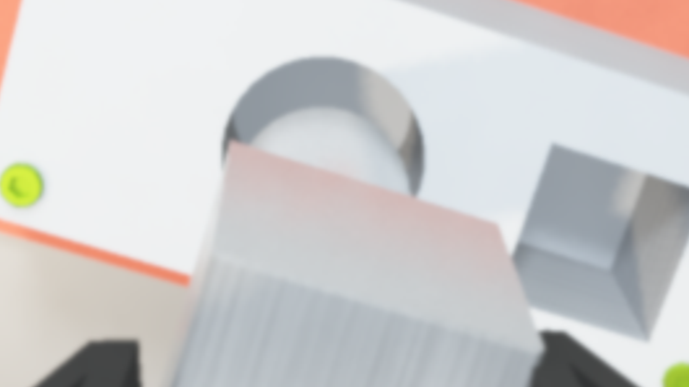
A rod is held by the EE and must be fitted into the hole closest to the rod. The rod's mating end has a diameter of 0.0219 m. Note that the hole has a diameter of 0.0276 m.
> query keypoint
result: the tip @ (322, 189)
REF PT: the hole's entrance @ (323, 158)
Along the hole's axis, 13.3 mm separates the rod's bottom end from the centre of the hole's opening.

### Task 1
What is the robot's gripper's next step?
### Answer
It's lined up and straight, so push it straight in.
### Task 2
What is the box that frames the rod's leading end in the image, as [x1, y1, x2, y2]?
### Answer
[252, 120, 391, 256]
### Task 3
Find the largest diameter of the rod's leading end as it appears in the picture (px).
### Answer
140 px
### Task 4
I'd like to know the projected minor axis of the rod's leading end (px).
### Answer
136 px
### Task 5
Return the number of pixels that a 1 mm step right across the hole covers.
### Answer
7.4
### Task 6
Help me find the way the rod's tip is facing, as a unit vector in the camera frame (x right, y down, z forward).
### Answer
[-0.06, -0.38, 0.92]
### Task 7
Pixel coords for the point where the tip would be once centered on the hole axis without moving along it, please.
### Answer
(323, 182)
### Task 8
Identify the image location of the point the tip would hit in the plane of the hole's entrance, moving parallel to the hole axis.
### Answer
(321, 165)
